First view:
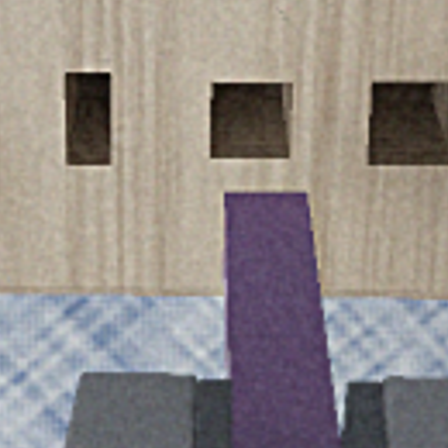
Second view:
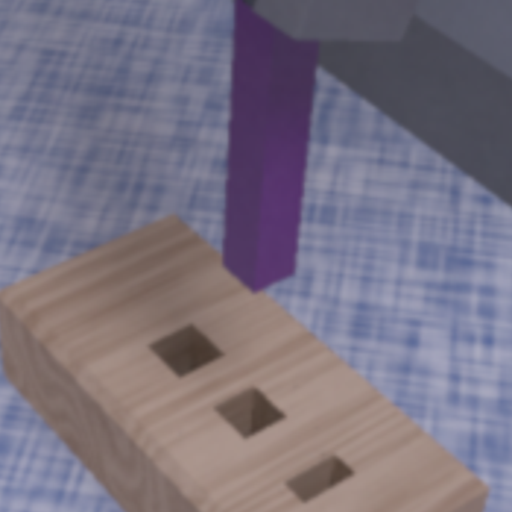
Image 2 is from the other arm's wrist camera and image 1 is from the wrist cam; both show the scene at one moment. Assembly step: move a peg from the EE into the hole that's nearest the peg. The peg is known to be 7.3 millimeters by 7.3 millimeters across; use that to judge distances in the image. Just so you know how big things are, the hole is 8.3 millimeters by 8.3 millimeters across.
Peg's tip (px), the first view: (264, 228)
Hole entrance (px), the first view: (251, 121)
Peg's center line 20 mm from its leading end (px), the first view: (272, 328)
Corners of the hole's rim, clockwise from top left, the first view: (211, 82), (293, 83), (290, 159), (209, 158)
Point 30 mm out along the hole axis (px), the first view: (260, 238)
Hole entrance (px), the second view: (249, 411)
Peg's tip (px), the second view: (258, 270)
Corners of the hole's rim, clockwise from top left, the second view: (212, 406), (254, 384), (287, 415), (245, 439)
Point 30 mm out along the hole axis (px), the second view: (261, 260)
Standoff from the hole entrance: 27.8 mm
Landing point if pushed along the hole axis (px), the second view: (247, 409)
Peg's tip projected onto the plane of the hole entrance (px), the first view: (255, 121)
